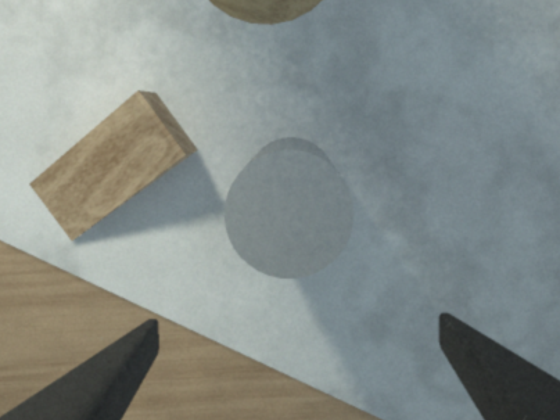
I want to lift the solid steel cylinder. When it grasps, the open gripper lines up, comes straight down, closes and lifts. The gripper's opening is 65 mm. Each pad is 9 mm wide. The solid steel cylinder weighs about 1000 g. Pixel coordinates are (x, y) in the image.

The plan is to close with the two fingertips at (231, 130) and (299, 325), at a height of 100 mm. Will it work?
No.
